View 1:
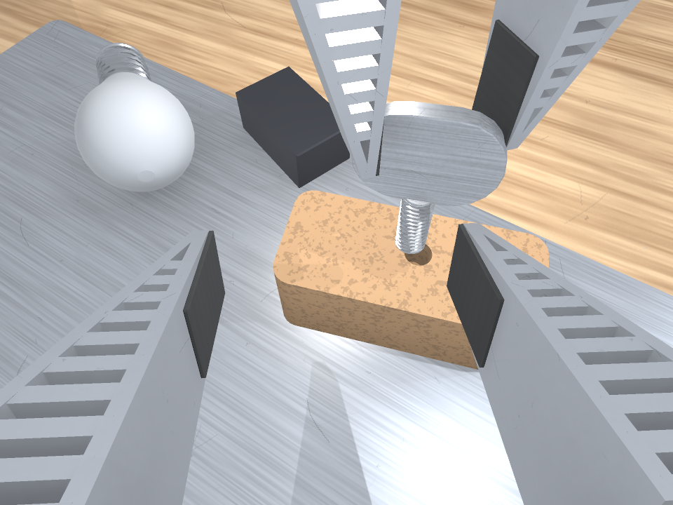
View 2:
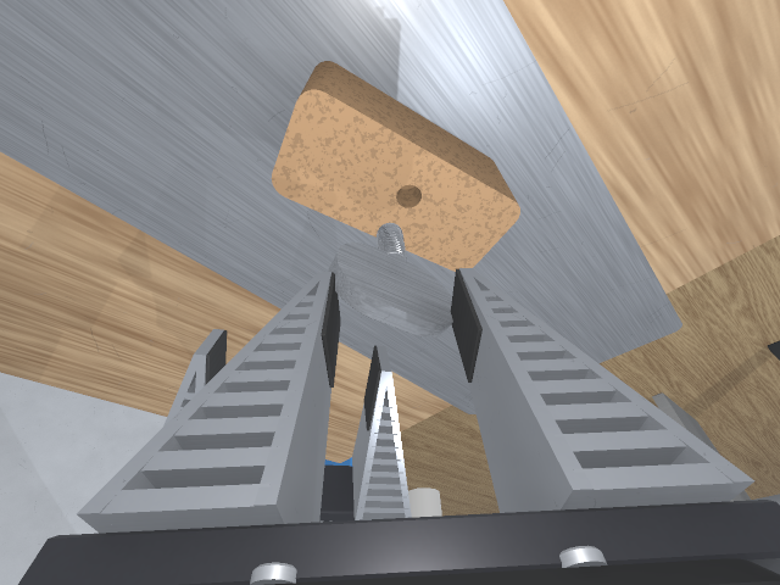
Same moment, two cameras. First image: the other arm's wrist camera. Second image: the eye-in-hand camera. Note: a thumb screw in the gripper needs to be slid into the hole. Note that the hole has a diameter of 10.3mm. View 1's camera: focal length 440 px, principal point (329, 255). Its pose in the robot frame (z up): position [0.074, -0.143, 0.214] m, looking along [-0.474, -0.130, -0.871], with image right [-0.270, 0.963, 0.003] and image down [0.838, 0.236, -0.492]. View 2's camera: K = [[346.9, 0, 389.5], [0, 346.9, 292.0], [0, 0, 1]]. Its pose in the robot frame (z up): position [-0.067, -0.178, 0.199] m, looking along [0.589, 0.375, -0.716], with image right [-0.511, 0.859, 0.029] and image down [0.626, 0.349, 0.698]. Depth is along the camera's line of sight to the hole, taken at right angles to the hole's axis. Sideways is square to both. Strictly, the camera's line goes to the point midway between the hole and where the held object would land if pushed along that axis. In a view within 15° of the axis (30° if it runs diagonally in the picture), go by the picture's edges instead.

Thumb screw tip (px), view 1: (410, 243)
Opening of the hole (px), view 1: (418, 253)
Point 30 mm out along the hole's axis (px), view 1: (435, 205)
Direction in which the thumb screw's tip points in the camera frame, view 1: [0.02, 0.61, 0.79]
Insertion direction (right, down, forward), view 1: [0.00, 0.49, 0.87]
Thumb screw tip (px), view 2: (389, 234)
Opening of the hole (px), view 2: (408, 196)
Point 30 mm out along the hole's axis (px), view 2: (414, 240)
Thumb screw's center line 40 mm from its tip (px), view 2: (395, 297)
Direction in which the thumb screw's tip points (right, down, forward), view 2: [-0.04, -0.58, 0.81]
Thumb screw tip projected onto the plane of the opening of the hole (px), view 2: (388, 207)
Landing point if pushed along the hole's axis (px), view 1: (401, 269)

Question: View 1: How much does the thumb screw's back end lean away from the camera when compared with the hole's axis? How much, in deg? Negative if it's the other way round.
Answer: 7

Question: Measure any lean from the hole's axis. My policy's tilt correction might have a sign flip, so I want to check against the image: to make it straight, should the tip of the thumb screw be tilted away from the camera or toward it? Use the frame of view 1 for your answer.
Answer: The tip should be tilted away from the camera.

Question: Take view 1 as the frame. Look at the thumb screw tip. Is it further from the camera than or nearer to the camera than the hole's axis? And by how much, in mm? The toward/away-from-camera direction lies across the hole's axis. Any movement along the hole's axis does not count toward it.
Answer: Nearer, 8.9 mm

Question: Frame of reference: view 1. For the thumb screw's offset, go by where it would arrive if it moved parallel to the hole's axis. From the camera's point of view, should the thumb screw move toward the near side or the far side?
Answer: Toward the far side.

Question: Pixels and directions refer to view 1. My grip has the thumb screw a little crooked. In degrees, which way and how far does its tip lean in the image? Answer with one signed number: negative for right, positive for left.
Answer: -4°

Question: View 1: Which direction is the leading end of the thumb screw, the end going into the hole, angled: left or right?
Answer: right

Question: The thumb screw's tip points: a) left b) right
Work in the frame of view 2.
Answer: a

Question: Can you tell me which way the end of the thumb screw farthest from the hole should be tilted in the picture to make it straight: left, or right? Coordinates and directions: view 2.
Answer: Left
